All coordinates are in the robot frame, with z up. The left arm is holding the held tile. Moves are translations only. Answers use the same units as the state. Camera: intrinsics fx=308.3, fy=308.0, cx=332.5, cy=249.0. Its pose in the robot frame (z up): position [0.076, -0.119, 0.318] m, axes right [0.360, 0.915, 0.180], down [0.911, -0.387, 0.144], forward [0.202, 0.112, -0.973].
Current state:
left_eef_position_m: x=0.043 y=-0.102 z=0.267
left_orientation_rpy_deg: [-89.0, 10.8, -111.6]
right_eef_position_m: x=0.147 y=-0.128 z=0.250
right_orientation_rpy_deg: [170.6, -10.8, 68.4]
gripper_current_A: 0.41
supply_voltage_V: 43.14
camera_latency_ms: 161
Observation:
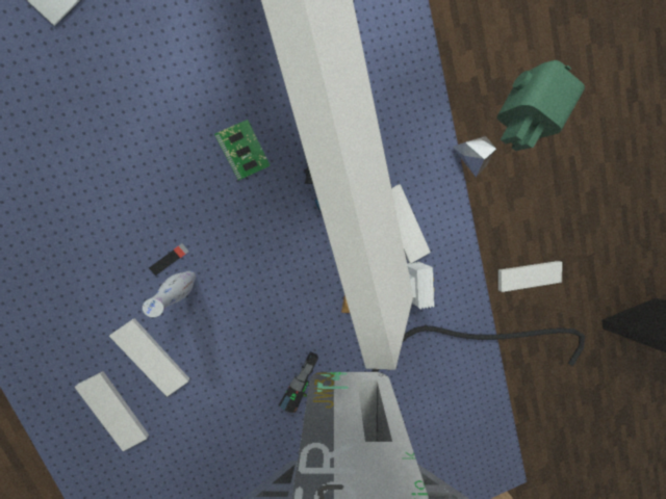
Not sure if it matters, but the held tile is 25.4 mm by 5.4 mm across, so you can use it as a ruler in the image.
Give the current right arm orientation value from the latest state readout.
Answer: [170.6, -10.8, 68.4]
